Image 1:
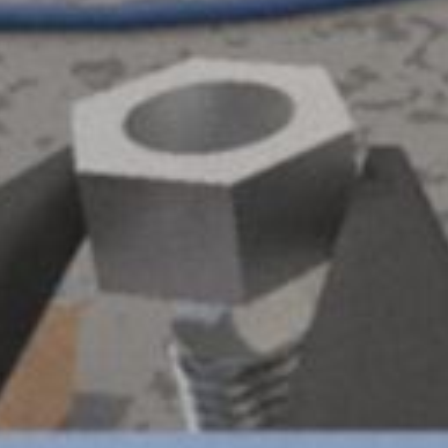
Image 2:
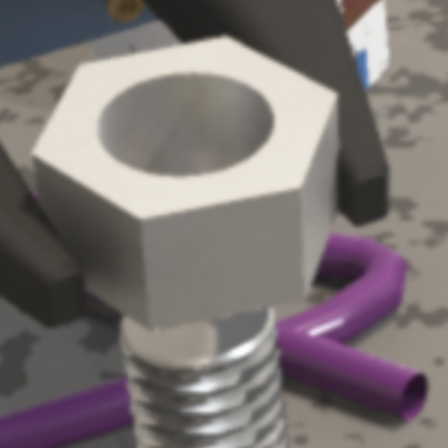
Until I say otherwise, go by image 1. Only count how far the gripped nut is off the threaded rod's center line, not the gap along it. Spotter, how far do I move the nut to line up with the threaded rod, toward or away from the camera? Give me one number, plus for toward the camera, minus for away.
+1.2 mm
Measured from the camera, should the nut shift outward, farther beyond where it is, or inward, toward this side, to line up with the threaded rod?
Inward
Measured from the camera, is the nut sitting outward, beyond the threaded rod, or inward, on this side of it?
Outward
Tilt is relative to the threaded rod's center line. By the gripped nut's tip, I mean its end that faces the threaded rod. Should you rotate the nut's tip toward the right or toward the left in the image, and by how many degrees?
Toward the right, 3°
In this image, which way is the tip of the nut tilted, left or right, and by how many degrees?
Left, 3 degrees
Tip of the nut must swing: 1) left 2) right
2
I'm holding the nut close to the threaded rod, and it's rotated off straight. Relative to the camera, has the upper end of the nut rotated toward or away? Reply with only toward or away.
away
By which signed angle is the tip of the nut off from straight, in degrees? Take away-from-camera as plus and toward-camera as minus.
-8°
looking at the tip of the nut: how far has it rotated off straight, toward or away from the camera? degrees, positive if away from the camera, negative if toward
-8°
